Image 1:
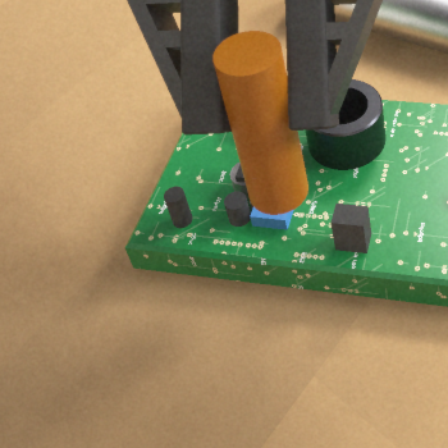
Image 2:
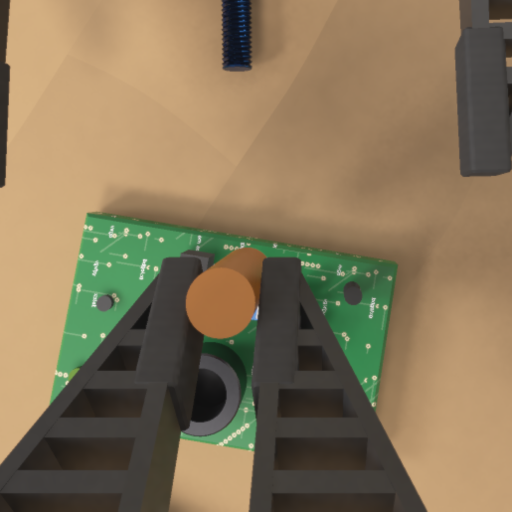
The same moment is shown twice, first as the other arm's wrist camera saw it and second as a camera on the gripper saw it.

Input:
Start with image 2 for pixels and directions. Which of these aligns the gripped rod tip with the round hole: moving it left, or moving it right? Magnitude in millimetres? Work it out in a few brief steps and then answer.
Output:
Tip at [246, 273], round hole at [200, 395]
Gap along the axis ≈ 4.5 mm
Pushed straight in, it lands at [248, 271]
Its miss has a component of 46.6 px right
Scale that way ≈ 4.4 px/mm
Offset = 46.6 / 4.4 = 10.6 mm
Final answer: Left, 10.6 mm

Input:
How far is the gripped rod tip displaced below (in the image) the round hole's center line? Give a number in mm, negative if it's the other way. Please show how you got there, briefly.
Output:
Tip at [246, 273], round hole at [200, 395]
Gap along the axis ≈ 4.5 mm
Pushed straight in, it lands at [248, 271]
Its miss has a component of 124.0 px up in the image
Scale that way ≈ 4.51 px/mm
Offset = 124.0 / 4.51 = 27.5 mm
Final answer: -27.5
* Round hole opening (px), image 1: [341, 105]
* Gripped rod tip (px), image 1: [278, 190]
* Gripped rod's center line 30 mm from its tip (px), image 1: [253, 78]
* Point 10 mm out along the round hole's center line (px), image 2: [191, 410]
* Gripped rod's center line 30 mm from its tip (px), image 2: [225, 296]
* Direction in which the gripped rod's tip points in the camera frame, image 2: [0.00, 0.09, 1.00]
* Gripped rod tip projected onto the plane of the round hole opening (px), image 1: [282, 205]
